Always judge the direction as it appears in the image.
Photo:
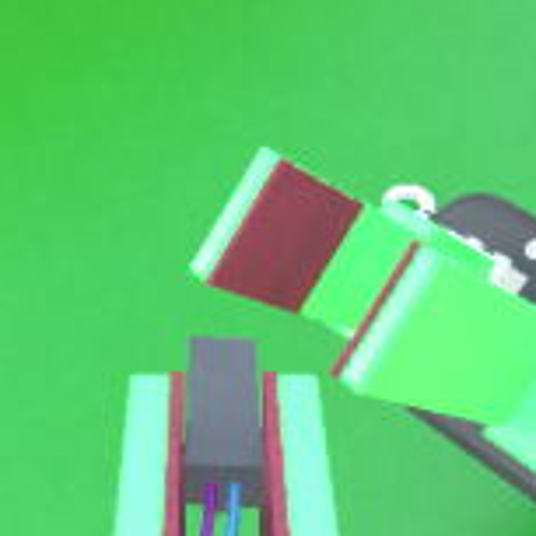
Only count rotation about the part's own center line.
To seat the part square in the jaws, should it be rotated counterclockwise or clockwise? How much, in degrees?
counterclockwise, 3 degrees
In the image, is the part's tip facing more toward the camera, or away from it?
away
